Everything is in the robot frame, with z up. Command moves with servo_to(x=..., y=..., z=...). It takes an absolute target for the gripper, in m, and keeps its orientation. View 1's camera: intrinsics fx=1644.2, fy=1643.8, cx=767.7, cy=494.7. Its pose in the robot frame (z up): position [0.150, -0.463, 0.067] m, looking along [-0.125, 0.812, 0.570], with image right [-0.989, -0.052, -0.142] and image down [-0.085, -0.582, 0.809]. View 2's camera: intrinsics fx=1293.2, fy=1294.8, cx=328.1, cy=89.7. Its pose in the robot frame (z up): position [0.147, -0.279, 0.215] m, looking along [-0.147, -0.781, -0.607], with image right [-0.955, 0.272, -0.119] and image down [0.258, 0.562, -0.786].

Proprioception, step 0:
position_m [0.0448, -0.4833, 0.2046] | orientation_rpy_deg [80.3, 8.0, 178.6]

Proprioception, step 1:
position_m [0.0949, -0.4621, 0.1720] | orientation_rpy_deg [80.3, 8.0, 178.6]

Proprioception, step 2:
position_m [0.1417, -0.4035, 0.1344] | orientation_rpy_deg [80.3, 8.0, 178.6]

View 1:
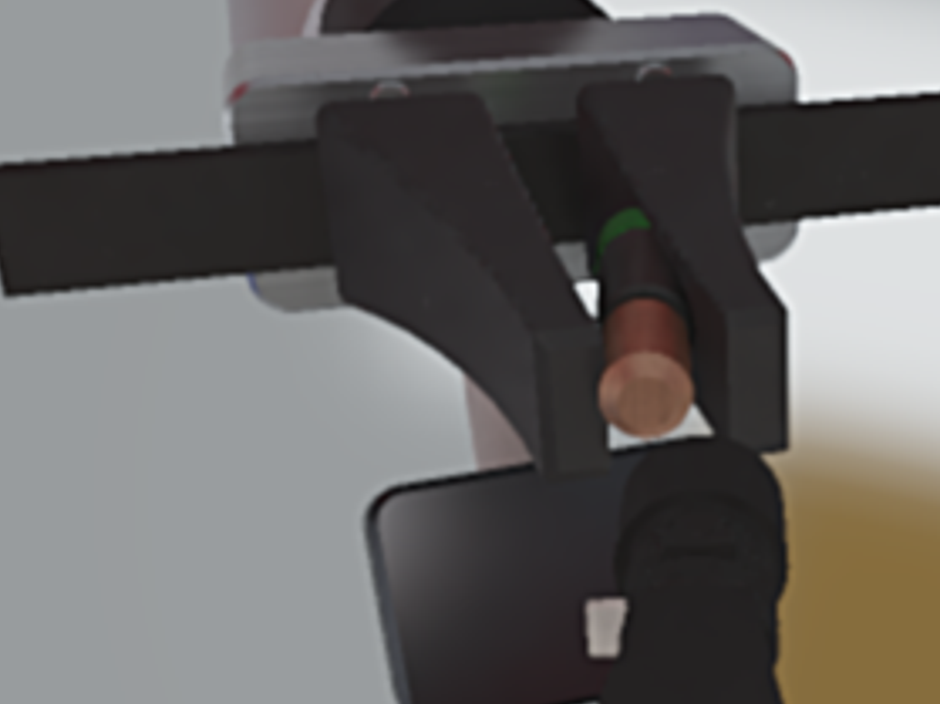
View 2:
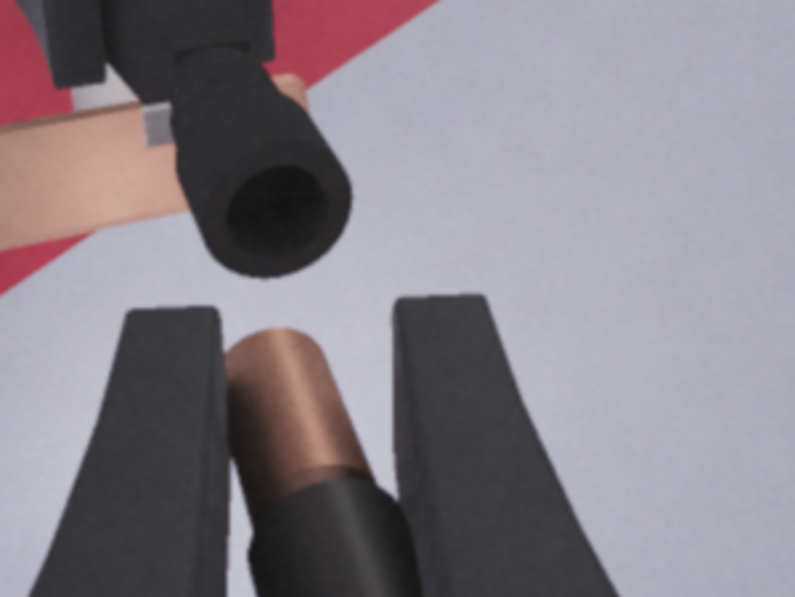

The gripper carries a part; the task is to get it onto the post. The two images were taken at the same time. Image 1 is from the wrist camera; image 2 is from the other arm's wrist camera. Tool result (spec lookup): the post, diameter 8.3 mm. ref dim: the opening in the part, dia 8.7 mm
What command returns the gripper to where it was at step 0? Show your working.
Now at [0.1417, -0.4035, 0.1344]
Move by [-0.0969, -0.0798, 0.0702]
x: 0.1417 - 0.0969 = 0.0448
y: -0.4035 - 0.0798 = -0.4833
z: 0.1344 + 0.0702 = 0.2046
Final answer: servo_to(x=0.0448, y=-0.4833, z=0.2046)
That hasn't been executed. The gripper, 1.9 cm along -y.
servo_to(x=0.1417, y=-0.4225, z=0.1344)
